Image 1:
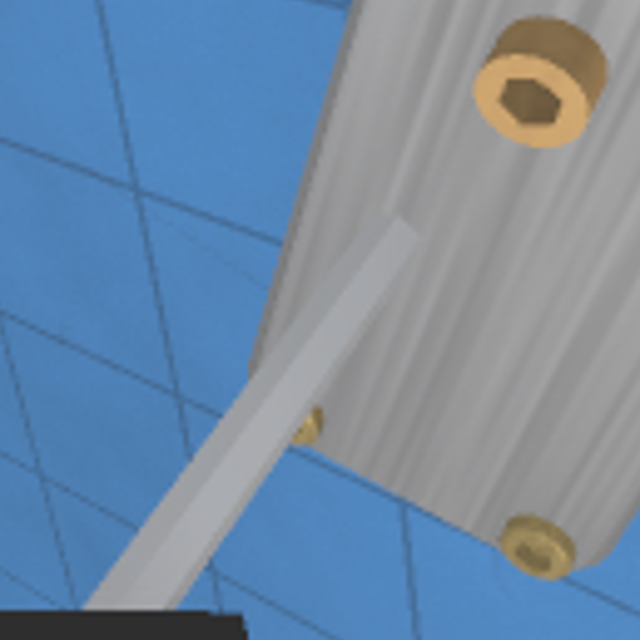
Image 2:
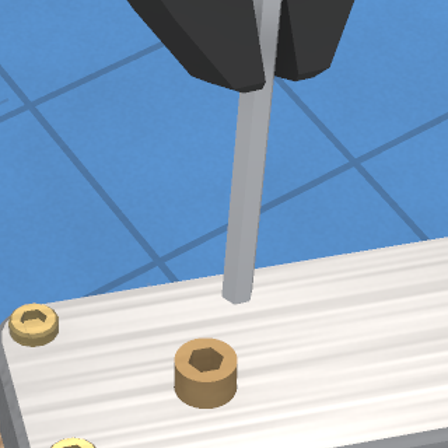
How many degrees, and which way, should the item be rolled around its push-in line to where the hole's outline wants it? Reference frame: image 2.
6° clockwise.
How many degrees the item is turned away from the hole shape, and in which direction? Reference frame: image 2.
6° counterclockwise
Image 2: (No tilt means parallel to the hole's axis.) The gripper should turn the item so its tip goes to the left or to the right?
So the tip goes to the right.
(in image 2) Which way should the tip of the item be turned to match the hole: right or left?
Right
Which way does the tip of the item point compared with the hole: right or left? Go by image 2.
Left
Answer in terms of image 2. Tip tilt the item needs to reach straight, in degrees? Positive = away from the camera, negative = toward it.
-4°
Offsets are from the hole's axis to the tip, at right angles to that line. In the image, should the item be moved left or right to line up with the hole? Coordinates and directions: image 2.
Left
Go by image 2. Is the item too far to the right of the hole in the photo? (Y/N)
Y
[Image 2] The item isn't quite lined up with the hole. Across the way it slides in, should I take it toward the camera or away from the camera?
away
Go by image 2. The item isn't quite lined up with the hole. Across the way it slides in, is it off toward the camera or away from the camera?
toward
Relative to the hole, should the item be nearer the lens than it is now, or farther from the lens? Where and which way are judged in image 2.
Farther
